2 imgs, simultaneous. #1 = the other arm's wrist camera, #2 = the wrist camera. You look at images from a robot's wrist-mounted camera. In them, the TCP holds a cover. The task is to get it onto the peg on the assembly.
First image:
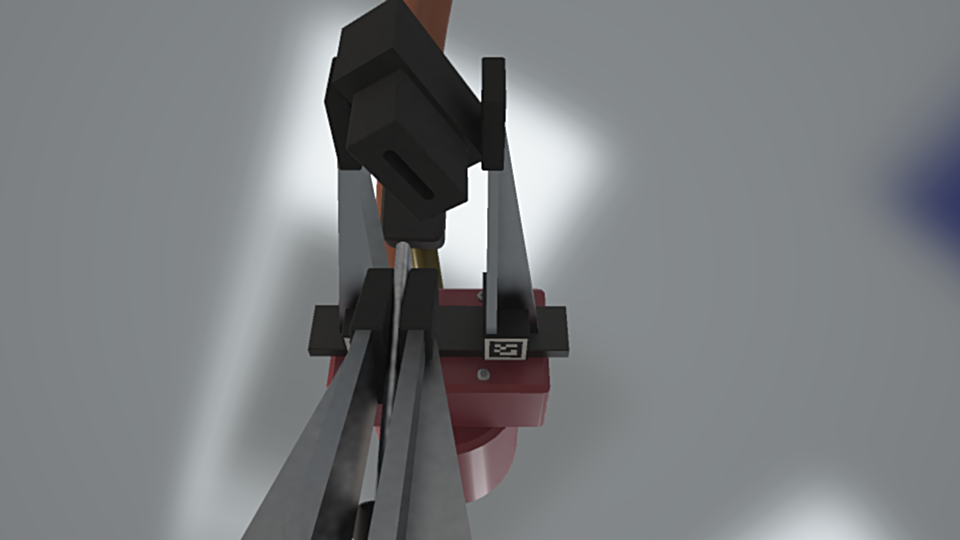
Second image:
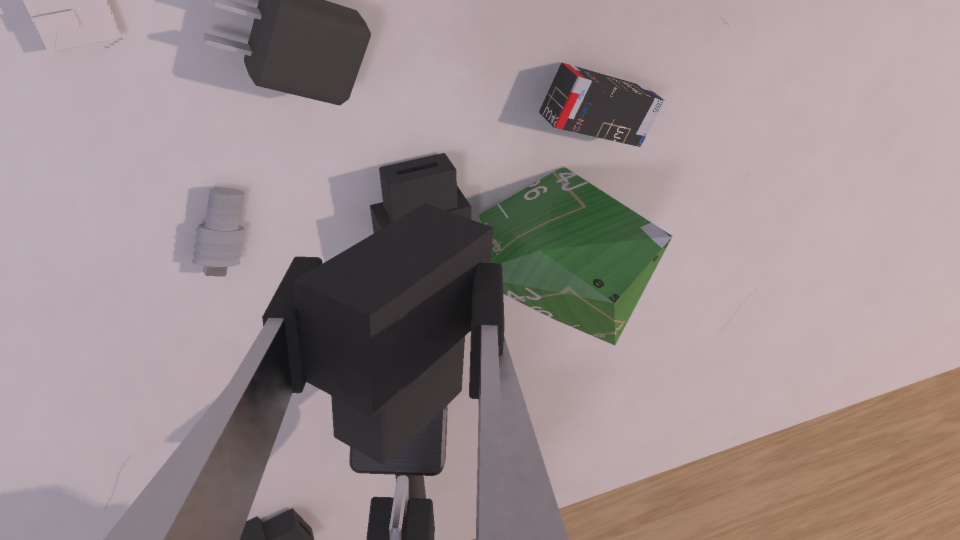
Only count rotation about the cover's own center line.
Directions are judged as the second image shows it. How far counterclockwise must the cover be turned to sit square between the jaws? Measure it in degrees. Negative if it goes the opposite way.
+32
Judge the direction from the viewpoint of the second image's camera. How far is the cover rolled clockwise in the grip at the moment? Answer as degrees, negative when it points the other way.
+32
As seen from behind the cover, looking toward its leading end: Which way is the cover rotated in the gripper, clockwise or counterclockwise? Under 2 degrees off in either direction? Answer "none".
Clockwise
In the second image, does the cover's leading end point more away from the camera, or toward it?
Away
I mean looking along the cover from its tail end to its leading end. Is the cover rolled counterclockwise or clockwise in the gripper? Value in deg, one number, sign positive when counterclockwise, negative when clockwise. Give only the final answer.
-32
